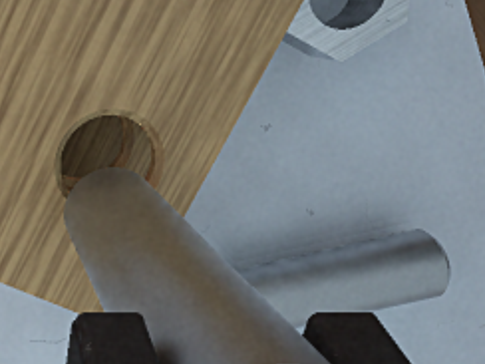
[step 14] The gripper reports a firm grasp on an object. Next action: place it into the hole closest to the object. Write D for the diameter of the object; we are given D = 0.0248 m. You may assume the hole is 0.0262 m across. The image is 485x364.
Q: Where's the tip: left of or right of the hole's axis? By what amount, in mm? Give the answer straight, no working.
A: 0.6 mm left
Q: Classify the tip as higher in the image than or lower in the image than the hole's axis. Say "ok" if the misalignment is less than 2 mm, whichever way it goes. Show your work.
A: Tip at (109, 210), hole at (109, 164)
Gap along the axis ≈ 5.7 mm
Pushed straight in, it lands at (104, 204)
Its miss has a component of 40.9 px down in the image
Scale that way ≈ 3.55 px/mm
Offset = 40.9 / 3.55 = 11.5 mm
Answer: Lower
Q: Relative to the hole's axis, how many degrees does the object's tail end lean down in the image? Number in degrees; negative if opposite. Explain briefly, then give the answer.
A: Tip at (109, 210)
50 mm back along its center line: (154, 276)
If it were straight, that would be at (166, 279)
The difference has a component of 2.9 px up in the image
At about 4.52 px/mm, that's 2.9 / 4.52 = 0.6 mm
Its tail end leans asin(0.6 / 50) = 1° that way, so its tip points down in the image
Answer: -1
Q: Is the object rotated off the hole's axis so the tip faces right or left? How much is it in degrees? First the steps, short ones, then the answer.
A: Tip at (109, 210)
50 mm back along its center line: (154, 276)
If it were straight, that would be at (166, 279)
The difference has a component of 12.2 px left
At about 4.8 px/mm, that's 12.2 / 4.8 = 2.5 mm
Its tail end leans asin(2.5 / 50) = 3° that way, so its tip points right
Answer: 3° right
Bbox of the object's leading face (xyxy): [70, 172, 148, 247]
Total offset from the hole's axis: 11.5 mm
